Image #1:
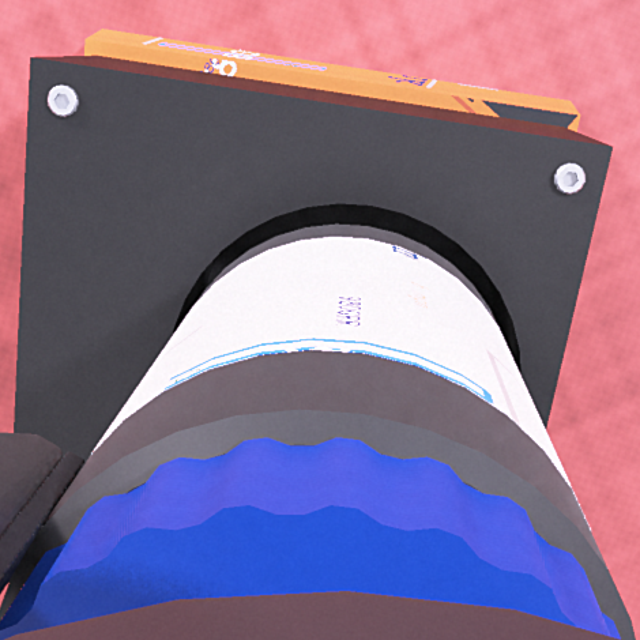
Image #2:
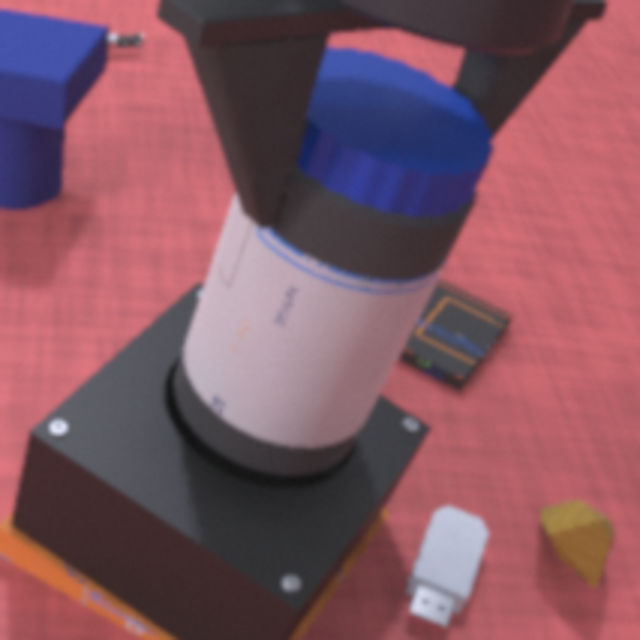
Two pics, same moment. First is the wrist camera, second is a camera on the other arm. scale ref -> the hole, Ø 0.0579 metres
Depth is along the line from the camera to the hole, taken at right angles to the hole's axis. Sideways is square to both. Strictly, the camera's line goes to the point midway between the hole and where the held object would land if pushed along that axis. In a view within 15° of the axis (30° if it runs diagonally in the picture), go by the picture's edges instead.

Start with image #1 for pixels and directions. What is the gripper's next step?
It's lined up and straight, so push it straight in.
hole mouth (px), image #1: (343, 382)
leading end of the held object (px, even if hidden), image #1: (340, 390)
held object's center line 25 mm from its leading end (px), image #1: (336, 444)
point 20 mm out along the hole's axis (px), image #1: (340, 423)
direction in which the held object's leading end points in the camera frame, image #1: [0.05, -0.35, 0.94]
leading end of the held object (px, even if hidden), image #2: (265, 405)
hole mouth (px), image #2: (262, 409)
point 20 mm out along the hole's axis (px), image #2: (282, 361)
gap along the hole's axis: 2.4 mm
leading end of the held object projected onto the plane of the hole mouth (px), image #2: (263, 411)
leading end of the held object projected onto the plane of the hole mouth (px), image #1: (341, 385)
